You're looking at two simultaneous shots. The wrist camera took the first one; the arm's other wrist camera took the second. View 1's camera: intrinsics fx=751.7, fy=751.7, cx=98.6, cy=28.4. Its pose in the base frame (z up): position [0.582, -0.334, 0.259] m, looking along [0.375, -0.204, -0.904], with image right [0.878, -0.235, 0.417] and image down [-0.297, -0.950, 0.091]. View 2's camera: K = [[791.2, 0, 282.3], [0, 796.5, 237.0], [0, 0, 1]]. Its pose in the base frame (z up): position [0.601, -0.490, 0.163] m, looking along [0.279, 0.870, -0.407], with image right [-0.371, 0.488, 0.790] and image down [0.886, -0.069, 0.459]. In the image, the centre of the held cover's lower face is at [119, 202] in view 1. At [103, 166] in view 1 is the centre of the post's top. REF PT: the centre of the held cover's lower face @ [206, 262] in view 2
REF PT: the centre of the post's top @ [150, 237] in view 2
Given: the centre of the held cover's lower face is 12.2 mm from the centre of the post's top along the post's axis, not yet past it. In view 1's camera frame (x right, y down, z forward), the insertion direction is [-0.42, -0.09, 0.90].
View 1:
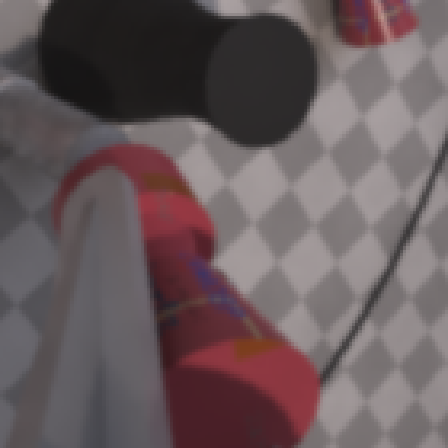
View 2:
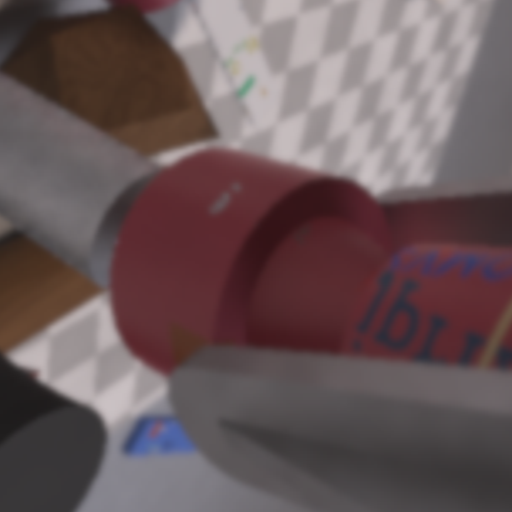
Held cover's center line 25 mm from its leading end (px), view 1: [155, 278]
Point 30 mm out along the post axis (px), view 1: [167, 205]
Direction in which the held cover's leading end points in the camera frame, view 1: [-0.25, -0.37, 0.89]
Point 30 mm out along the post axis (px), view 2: [321, 347]
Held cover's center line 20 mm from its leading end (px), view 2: [321, 310]
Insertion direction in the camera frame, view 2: [-0.79, -0.46, 0.41]
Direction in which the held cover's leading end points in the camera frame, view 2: [-0.72, -0.25, 0.65]
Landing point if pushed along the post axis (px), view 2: [139, 220]
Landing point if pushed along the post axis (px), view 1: [96, 187]

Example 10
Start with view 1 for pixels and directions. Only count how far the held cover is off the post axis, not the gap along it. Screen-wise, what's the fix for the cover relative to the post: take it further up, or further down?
Take it further up on the screen.

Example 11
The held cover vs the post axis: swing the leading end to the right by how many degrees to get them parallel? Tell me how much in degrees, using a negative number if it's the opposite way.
-9

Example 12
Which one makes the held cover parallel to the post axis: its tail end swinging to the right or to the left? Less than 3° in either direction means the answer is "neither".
Right

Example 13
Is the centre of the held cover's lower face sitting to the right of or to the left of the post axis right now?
Left

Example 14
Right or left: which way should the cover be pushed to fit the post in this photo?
It should be pushed to the right.

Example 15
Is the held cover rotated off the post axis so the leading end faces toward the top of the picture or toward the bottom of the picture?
Up

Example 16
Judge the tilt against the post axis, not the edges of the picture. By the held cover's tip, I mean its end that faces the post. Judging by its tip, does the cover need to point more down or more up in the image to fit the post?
down
